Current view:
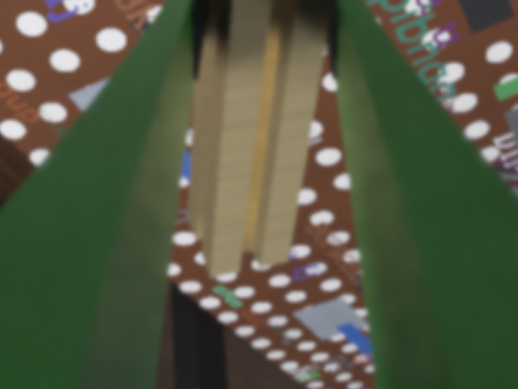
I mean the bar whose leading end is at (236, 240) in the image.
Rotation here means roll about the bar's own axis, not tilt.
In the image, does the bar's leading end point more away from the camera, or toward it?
away

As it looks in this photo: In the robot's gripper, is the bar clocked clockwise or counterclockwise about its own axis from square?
counterclockwise

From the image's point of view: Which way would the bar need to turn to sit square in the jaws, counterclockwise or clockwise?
clockwise

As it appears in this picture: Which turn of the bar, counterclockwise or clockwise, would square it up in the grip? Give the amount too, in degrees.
clockwise, 20°
